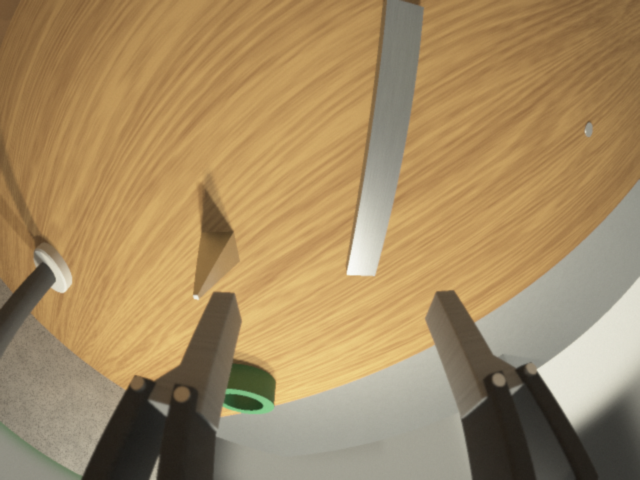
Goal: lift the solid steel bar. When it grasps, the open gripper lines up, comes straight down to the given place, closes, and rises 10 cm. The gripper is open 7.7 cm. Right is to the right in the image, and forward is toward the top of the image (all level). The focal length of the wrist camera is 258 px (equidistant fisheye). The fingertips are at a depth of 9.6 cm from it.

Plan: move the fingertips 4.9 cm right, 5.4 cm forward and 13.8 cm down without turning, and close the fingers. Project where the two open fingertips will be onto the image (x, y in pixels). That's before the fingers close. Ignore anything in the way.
(338, 120) and (430, 129)

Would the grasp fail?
Yes
